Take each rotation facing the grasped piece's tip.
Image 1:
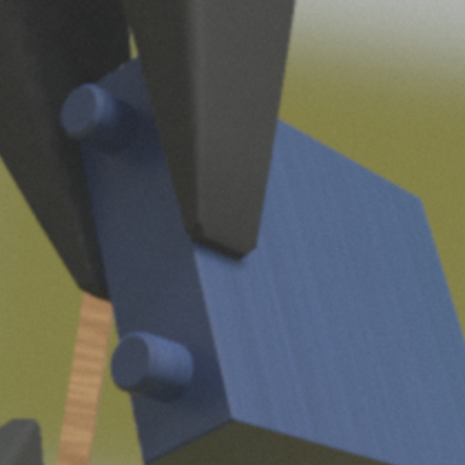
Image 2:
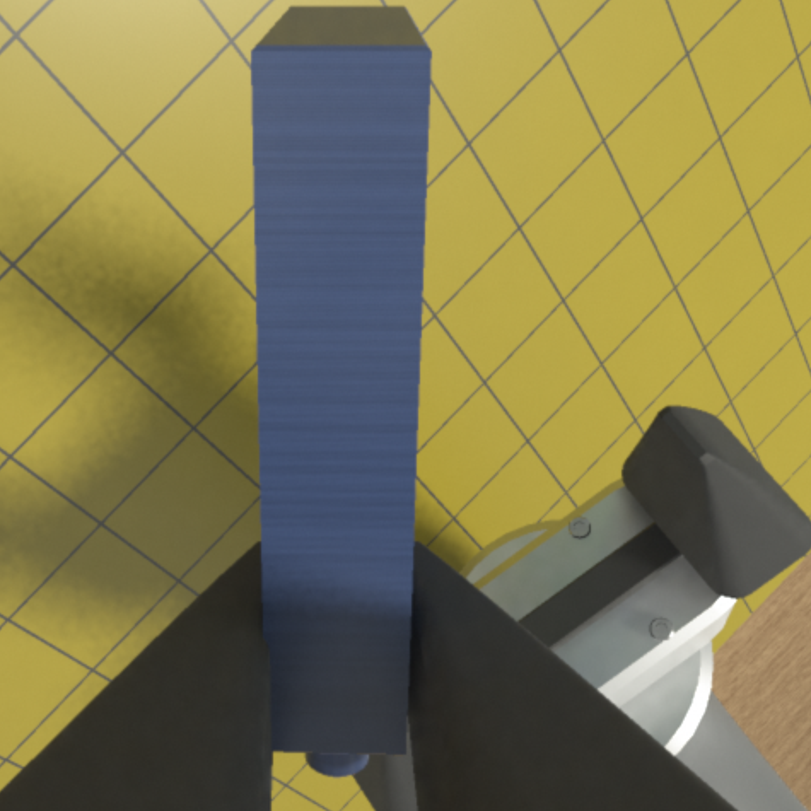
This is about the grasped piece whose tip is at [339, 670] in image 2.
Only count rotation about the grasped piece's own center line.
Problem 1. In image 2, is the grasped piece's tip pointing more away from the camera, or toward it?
Away
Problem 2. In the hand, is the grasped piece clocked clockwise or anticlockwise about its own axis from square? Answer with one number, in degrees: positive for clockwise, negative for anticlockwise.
-2.3
